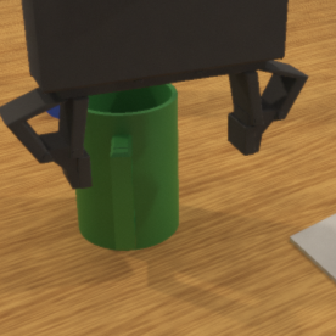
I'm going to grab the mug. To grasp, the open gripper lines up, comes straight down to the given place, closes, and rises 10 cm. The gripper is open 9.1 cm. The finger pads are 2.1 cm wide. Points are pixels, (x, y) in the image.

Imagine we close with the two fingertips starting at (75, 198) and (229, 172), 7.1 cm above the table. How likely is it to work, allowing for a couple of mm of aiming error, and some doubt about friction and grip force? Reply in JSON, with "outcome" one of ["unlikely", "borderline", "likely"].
{"outcome": "unlikely"}
